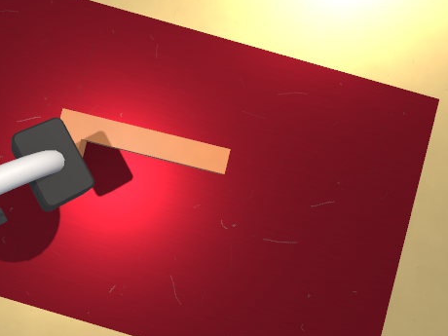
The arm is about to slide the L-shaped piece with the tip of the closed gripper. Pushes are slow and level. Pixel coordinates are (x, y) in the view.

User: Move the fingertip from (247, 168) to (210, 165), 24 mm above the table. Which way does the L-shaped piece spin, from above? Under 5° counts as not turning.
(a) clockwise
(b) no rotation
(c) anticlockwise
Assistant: b
